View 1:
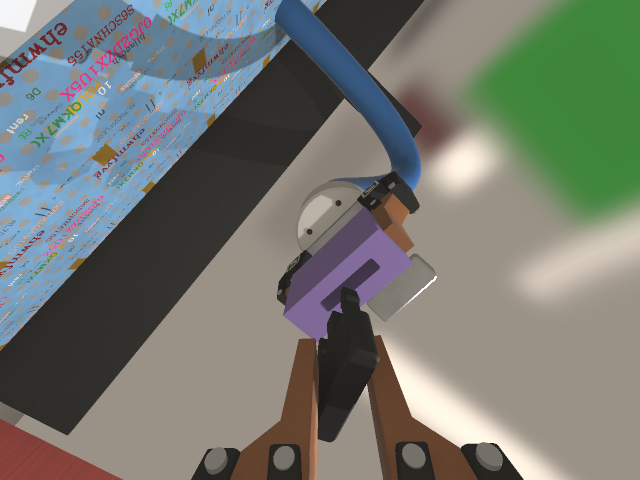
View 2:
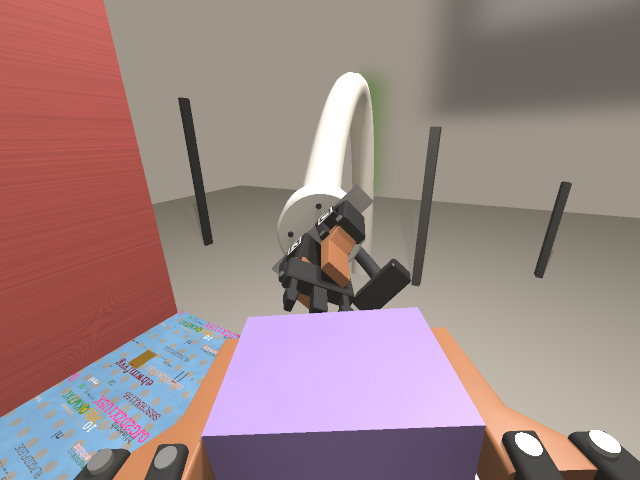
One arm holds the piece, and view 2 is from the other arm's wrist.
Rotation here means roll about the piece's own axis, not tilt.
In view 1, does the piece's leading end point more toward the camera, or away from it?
Away
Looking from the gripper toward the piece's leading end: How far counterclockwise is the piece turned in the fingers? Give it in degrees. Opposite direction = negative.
-24.1
